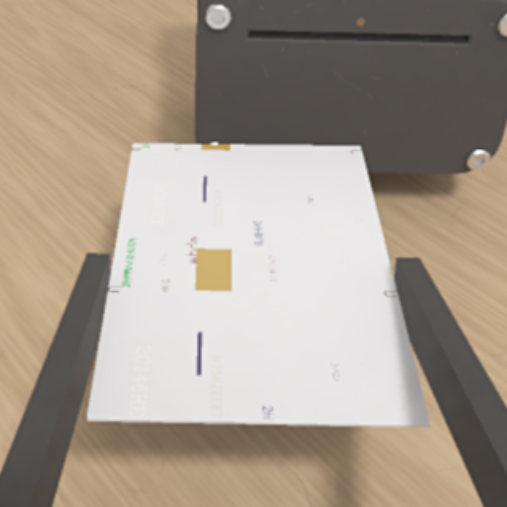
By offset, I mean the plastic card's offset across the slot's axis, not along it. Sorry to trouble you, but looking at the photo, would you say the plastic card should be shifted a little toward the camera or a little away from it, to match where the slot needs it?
toward
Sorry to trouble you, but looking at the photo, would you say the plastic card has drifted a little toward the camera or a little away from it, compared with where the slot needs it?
away
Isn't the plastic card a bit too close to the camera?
No
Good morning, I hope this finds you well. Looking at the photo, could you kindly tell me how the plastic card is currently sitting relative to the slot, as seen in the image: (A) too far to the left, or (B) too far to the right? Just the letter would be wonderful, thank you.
A
